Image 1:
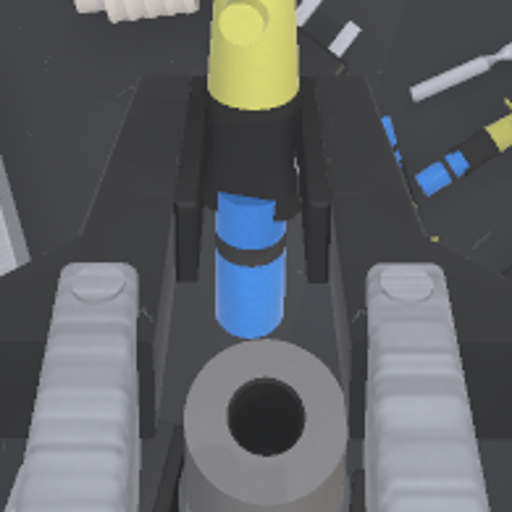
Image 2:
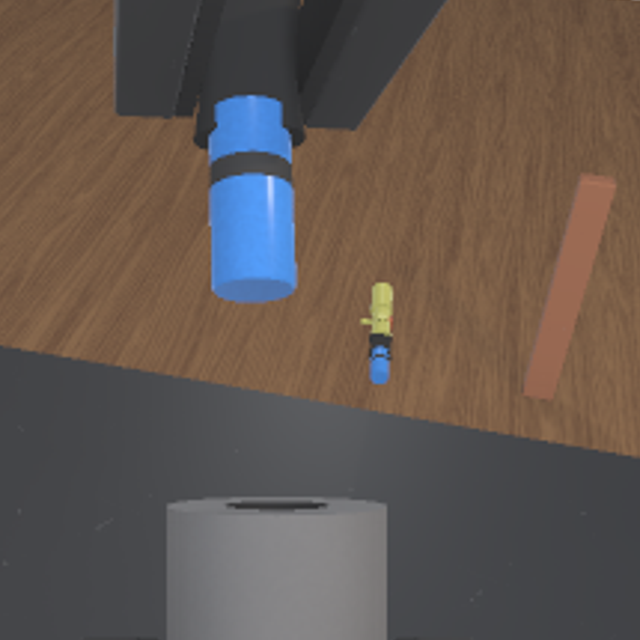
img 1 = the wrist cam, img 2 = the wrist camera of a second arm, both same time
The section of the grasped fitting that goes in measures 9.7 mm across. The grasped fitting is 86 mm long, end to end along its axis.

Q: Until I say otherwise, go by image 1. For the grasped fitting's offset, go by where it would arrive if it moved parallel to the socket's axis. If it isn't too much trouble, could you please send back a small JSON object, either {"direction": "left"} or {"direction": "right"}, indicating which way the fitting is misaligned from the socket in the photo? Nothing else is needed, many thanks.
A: {"direction": "left"}
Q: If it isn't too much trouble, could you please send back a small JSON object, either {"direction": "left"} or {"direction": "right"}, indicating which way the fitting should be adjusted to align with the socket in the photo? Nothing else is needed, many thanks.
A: {"direction": "right"}
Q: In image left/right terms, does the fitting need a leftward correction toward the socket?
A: No
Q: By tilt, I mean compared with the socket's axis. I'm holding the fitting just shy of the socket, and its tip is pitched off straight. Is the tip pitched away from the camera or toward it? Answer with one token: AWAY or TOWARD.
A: TOWARD
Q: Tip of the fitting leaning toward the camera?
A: Yes
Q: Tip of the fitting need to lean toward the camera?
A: No
